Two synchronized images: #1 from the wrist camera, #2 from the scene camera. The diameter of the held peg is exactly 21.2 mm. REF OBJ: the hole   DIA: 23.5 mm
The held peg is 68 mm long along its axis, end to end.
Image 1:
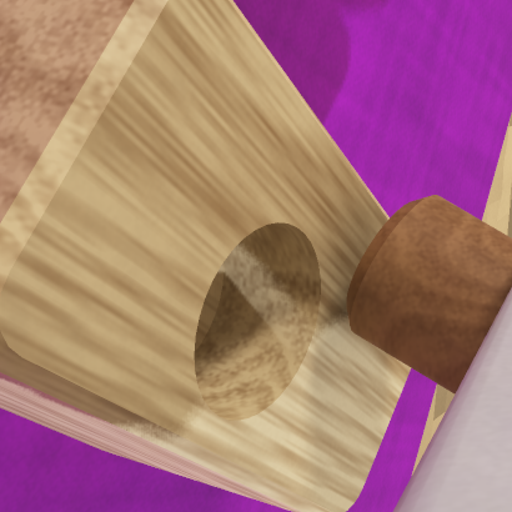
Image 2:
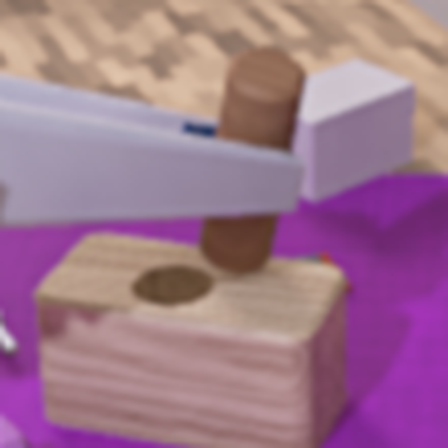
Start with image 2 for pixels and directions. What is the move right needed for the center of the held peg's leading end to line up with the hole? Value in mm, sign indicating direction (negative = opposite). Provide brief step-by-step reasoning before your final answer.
Tip at (234,251), hole at (172,285)
Gap along the axis ≈ 4.3 mm
Pushed straight in, it lands at (235,265)
Its miss has a component of 63.1 px right
Scale that way ≈ 3.56 px/mm
Offset = 63.1 / 3.56 = 17.7 mm
Final answer: -17.7
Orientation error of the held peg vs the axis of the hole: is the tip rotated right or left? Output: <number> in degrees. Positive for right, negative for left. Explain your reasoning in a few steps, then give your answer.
Tip at (234,251)
50 mm back along its center line: (258,120)
If it were straight, that would be at (229,89)
The difference has a component of 27.0 px right
At about 3.71 px/mm, that's 27.0 / 3.71 = 7.3 mm
Its tail end leans asin(7.3 / 50) = 8° that way, so its tip points left
Final answer: -8
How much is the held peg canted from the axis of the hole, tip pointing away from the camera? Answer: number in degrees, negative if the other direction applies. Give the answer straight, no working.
17
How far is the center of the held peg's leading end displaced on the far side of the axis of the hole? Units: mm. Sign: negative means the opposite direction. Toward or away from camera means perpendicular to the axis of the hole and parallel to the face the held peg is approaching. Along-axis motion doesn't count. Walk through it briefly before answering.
Image 2: tip at (234,251), hole at (172,285)
Image 1: tip at (385,257), hole at (263,321)
Let g be the gap along the axis, d the offset away from image 2's camera, and s the offset to the right in image 2
s ≈ 17.7 mm
In image 2 it looks 8.5 mm out along the axis: 0.87 g + 0.49 d - 0.01 s = 8.5
In image 1 it looks -12.4 mm across the axis (down is positive): -0.99 d - 0.14 s = -12.4
Solving: g = 4.3 mm, d = 10.0 mm
Final answer: 10.0
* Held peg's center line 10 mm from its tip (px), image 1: (449,295)
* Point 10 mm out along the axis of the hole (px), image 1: (339,342)
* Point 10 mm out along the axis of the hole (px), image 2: (171,253)
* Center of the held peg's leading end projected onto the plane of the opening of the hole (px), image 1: (356,250)
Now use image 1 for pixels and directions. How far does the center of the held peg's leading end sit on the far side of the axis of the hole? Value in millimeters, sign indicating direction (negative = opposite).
16.8
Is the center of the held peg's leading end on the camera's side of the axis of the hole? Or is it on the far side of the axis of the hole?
Far side
